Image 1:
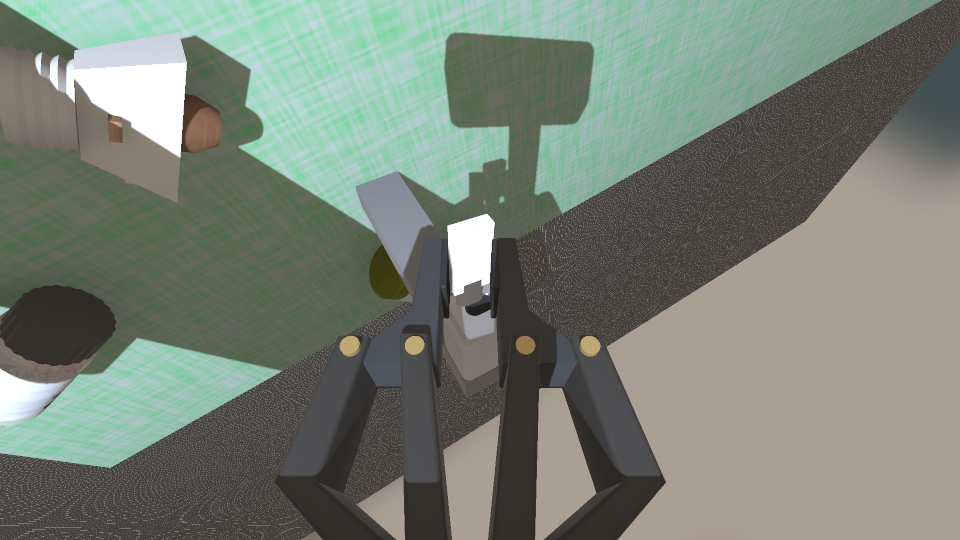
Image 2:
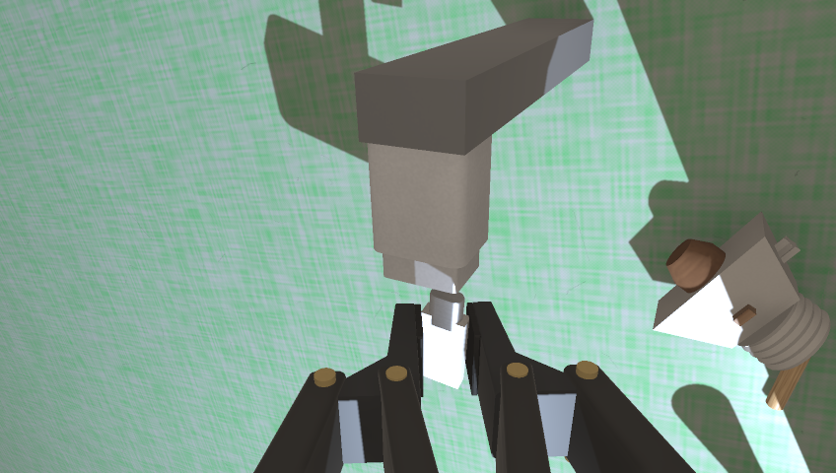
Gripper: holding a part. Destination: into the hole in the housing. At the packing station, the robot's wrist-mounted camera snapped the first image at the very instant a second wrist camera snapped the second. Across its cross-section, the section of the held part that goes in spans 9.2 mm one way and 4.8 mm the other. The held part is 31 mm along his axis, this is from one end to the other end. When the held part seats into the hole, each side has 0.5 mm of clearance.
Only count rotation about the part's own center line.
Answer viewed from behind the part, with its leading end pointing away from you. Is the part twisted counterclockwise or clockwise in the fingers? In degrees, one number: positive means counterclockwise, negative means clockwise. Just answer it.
28
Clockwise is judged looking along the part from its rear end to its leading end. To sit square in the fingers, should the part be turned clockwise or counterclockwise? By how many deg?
clockwise, 28°
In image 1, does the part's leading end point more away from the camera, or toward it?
away
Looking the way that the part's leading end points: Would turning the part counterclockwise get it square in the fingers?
no
